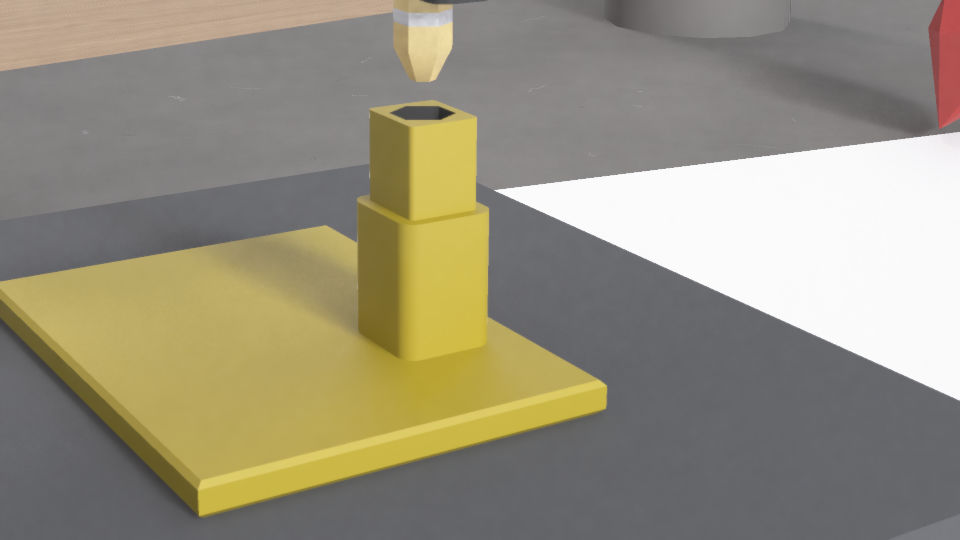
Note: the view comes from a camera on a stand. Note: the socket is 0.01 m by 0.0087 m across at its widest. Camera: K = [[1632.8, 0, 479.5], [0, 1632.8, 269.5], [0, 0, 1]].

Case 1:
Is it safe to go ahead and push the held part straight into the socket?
Yes. It's lined up and straight, so push it straight in.

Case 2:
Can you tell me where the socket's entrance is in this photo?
(422, 113)

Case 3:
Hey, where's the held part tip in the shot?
(422, 79)

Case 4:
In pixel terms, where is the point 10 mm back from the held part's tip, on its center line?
(422, 11)

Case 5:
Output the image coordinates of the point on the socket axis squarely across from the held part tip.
(422, 79)

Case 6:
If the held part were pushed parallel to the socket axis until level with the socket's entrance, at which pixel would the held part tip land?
(422, 113)

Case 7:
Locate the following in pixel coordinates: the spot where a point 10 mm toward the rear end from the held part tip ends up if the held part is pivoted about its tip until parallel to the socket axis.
(422, 11)

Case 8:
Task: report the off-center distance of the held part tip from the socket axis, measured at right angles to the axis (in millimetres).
0 mm
